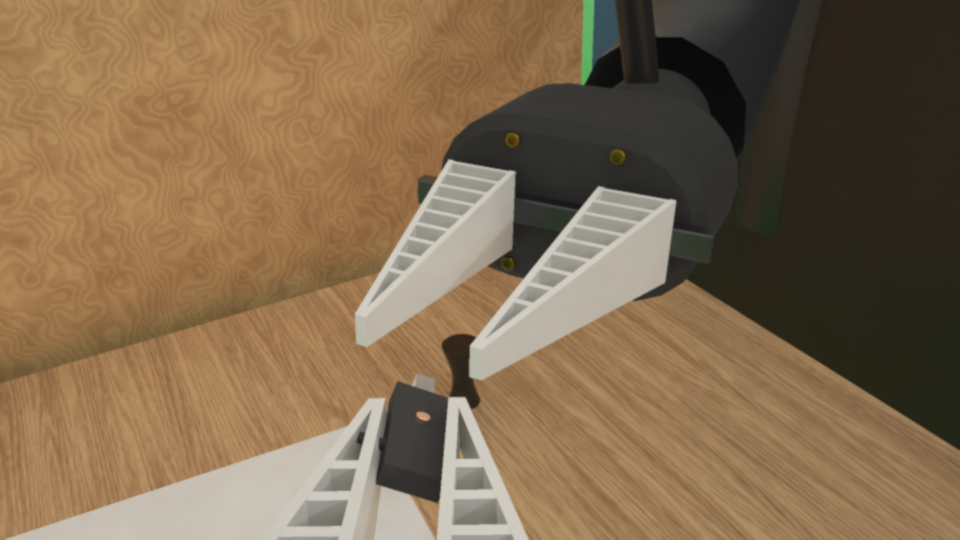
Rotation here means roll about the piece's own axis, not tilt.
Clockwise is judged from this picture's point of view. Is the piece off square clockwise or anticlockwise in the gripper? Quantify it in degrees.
22.6° clockwise
